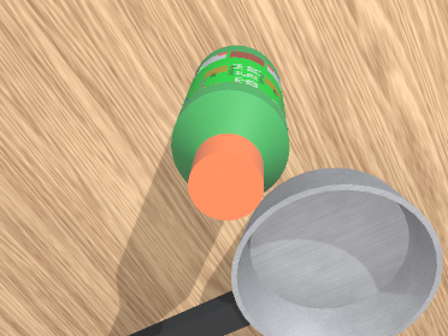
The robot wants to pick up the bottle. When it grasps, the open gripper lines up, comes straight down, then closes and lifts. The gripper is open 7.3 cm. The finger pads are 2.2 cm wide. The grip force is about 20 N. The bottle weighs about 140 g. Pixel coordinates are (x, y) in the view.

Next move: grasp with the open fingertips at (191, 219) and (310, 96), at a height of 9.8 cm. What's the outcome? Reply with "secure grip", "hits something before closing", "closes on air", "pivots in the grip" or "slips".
secure grip
